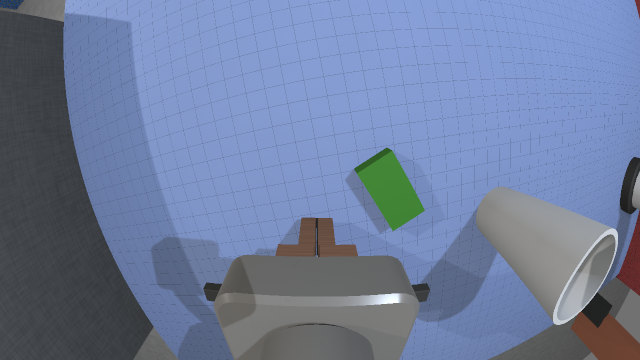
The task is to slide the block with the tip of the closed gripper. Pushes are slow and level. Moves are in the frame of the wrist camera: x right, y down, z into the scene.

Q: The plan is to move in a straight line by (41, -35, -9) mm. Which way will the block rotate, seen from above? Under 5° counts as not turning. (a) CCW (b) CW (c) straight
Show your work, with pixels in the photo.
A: The push goes from (316, 225) to (377, 176).
In the photo, it goes mostly right.
The center of mass is at (390, 189).
The push's line passes above the center of mass.
Pushing right, above the center of mass, turns it clockwise.
Answer: b

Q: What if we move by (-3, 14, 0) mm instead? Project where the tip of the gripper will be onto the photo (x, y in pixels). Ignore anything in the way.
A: (313, 243)
